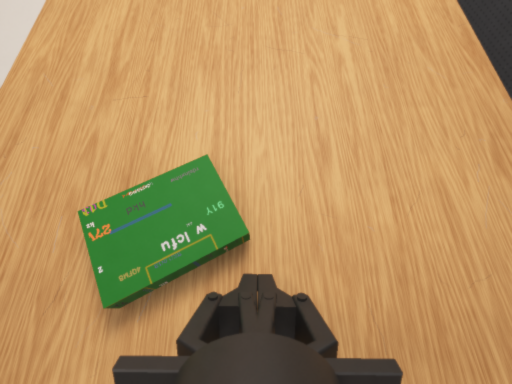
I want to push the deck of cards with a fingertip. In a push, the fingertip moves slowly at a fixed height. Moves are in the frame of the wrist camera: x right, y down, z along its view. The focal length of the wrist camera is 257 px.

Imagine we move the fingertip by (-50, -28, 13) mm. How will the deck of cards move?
It slides along with almost no turn.
